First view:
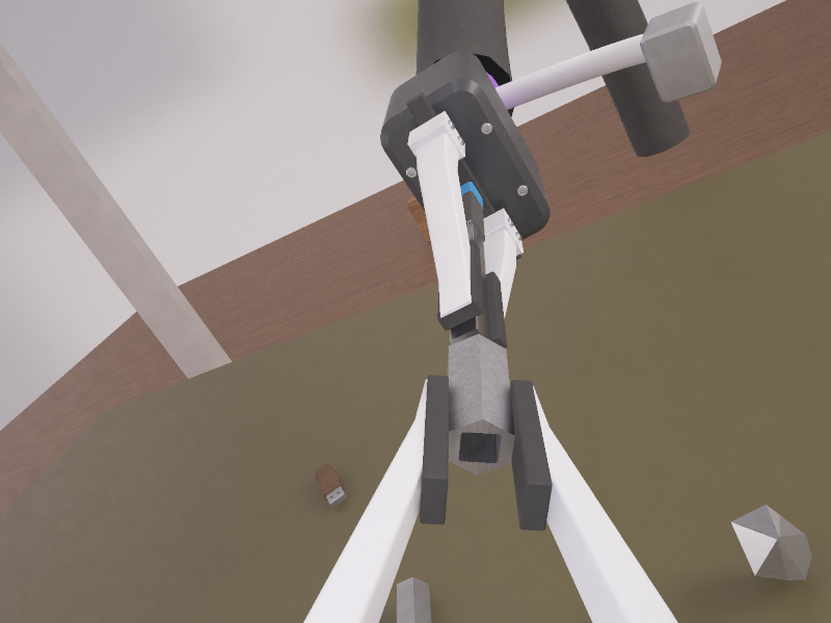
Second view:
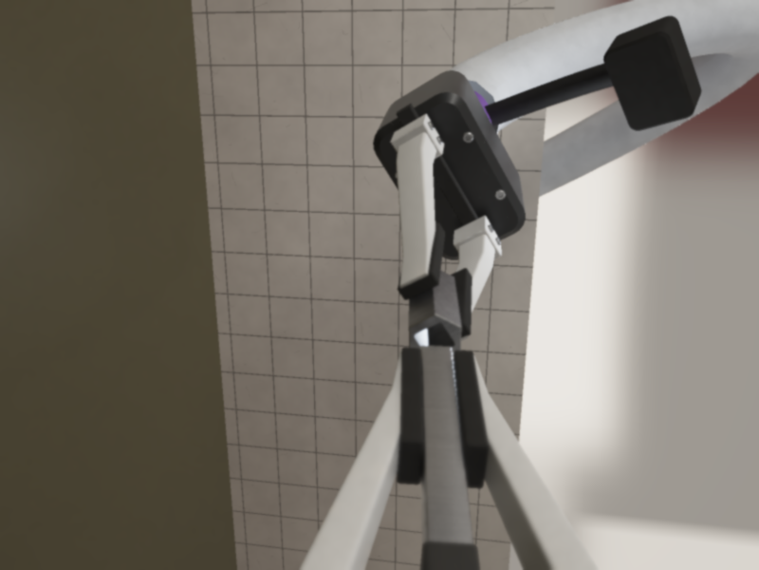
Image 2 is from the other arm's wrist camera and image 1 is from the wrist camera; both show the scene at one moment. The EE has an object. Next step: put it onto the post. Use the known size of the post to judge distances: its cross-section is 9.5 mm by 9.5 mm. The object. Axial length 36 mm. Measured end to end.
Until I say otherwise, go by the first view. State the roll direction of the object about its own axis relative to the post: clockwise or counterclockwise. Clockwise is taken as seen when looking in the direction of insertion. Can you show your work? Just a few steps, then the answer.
Across its leading end, its midline runs from (448, 358) to (504, 361)
Matched to the post, that would run from (451, 371) to (501, 348)
So it's rolled about 34° clockwise
=> Clockwise

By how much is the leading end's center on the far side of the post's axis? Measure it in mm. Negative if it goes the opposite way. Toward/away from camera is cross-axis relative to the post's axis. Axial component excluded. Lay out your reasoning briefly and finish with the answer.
The first view: leading end at (476, 360), post at (470, 345)
The second view: leading end at (434, 340), post at (435, 359)
Let g be the gap along the axis, d the offset away from the first view's camera, and s the offset to the right in the first view
s ≈ 1.4 mm
In the first view it looks 4.2 mm out along the axis: 0.58 g + 0.81 d = 4.2
In the second view it looks 6.0 mm out along the axis: 0.54 g - 0.29 d + 0.79 s = 6.0
Solving: g = 8.6 mm, d = -0.9 mm
=> -0.9

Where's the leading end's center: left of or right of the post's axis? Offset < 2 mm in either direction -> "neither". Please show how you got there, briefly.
Leading end at (476, 360), post at (470, 345)
Gap along the axis ≈ 8.5 mm
Pushed straight on, it lands at (475, 343)
Its miss has a component of 4.6 px right
Scale that way ≈ 3.31 px/mm
Offset = 4.6 / 3.31 = 1.4 mm
=> neither
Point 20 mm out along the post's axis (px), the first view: (472, 387)
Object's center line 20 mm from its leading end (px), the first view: (477, 404)
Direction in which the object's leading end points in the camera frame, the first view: [0.05, -0.54, 0.84]
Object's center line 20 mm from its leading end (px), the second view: (432, 310)
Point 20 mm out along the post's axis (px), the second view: (432, 326)
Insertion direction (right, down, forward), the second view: [-0.04, 0.44, -0.90]
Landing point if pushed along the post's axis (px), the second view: (435, 354)

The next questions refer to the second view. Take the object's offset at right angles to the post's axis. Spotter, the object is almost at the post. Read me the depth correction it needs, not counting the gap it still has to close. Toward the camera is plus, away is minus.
-1.6 mm
